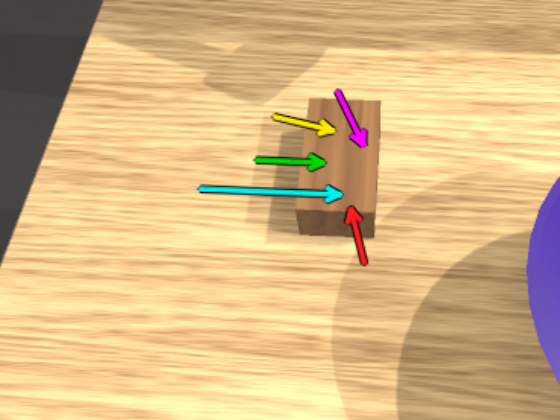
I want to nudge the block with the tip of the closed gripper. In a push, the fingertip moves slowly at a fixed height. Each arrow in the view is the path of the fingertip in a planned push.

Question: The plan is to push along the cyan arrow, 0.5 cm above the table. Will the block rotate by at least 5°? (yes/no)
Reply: yes
